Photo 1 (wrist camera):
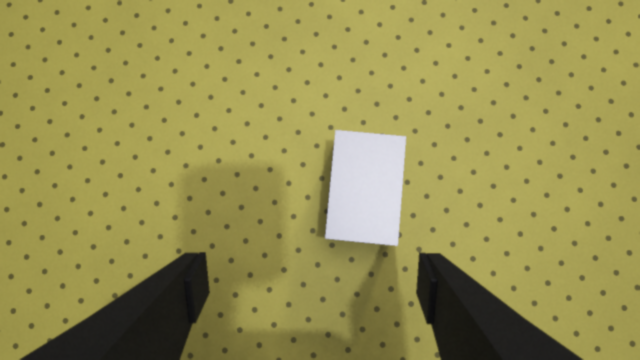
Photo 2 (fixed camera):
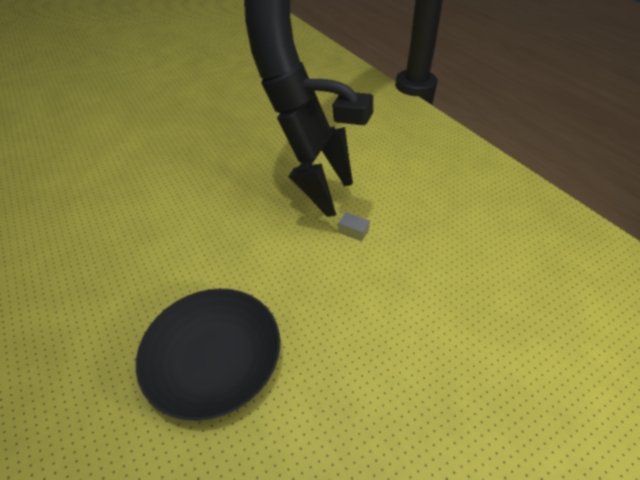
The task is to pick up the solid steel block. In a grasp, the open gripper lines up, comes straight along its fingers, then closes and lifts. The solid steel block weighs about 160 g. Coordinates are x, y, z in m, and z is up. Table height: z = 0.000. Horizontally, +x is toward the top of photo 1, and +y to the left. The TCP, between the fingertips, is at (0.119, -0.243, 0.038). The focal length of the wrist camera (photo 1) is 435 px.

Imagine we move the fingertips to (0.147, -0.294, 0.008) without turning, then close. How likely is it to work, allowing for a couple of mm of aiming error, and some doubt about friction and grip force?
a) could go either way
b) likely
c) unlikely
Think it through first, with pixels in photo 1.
Open fingertips: (363, 193) and (532, 193)
Their height above the table: 0.008 m
Way in: a finger hits the solid steel block at (365, 227).
Answer: c

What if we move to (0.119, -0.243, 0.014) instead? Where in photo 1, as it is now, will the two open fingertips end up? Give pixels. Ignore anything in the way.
(226, 266) and (403, 266)
